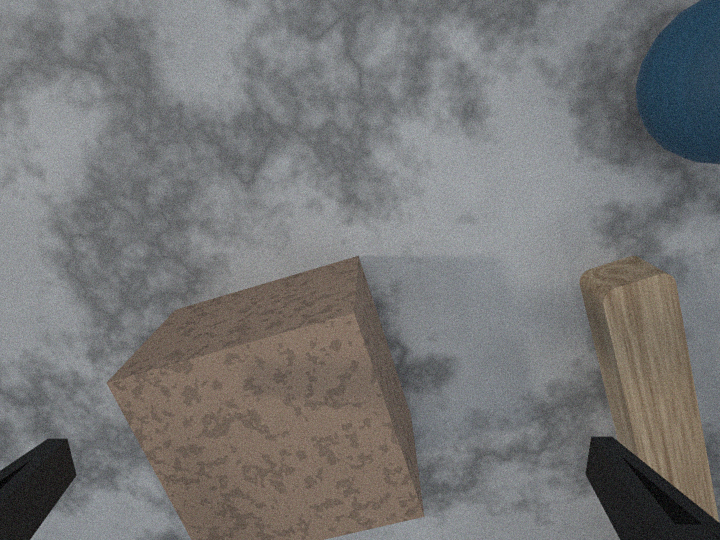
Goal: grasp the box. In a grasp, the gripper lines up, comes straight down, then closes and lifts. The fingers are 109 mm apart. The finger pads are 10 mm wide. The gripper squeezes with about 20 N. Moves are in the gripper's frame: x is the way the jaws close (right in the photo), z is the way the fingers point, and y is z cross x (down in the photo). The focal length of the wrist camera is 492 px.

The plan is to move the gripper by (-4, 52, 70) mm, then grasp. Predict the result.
It's held firmly, and lifts cleanly.

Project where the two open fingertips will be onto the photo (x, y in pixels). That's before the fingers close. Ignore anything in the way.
(194, 443) and (480, 442)
